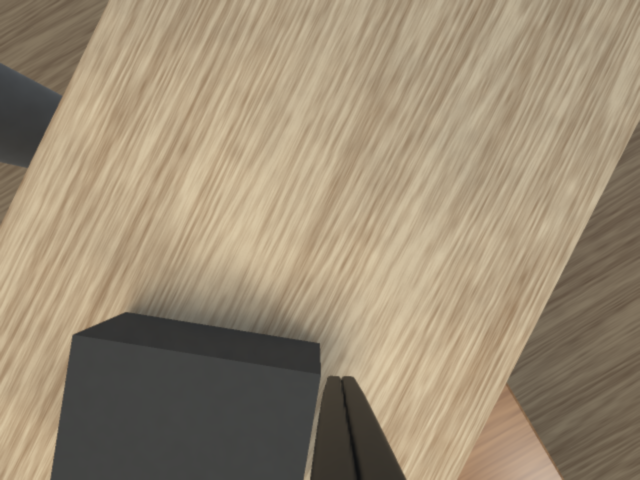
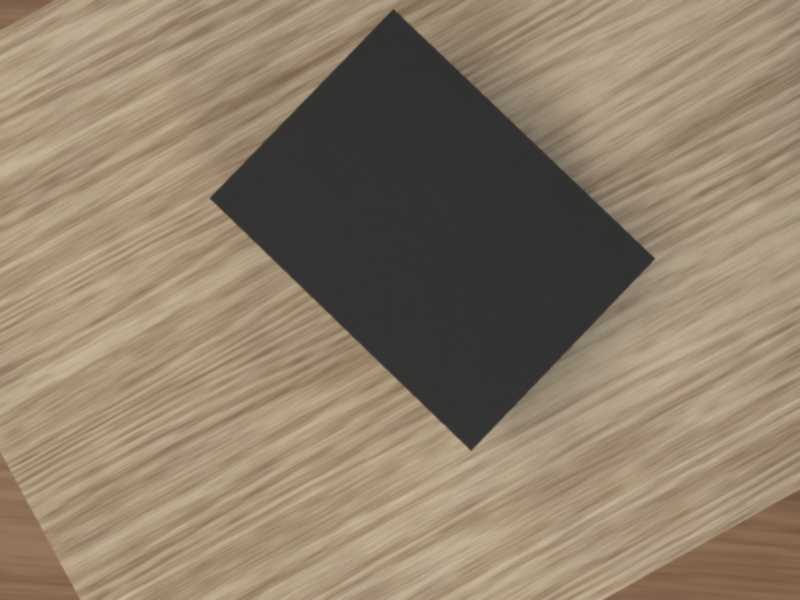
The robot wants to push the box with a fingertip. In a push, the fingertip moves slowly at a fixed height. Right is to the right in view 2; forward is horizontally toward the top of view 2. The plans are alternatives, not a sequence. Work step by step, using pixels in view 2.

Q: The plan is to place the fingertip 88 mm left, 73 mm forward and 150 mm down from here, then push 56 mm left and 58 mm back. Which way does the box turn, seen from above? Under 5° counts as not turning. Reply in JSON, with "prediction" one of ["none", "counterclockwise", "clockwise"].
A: Center of mass: [428, 237]
Path: [466, 70] to [345, 195]
Looking along the push, its line passes 42 mm right of the center of mass.
Pushing on the right turns it counterclockwise.
Answer: {"prediction": "counterclockwise"}

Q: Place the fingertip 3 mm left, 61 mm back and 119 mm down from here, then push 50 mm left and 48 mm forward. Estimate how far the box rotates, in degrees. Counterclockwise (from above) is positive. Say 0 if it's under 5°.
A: Center of mass: [428, 237]
Path: [676, 365] to [556, 249]
Looking along the push, its line passes 32 mm right of the center of mass.
Pushing on the right turns it counterclockwise.
Answer: 11
